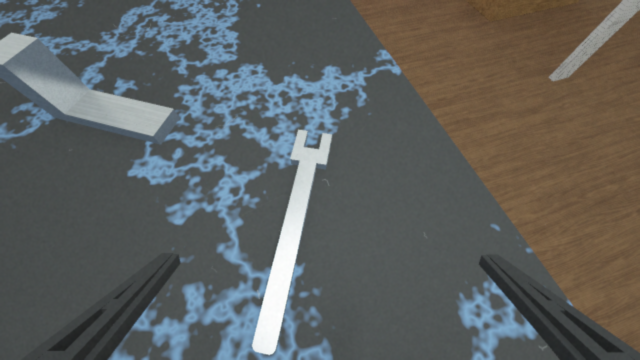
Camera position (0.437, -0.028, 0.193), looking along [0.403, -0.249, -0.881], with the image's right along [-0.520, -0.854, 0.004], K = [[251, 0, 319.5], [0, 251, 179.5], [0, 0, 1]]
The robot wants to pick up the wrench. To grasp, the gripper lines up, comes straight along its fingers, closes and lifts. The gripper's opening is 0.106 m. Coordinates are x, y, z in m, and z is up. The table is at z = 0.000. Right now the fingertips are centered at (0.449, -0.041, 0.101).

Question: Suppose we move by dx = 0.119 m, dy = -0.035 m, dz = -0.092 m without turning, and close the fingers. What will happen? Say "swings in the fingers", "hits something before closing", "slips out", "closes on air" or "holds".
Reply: holds
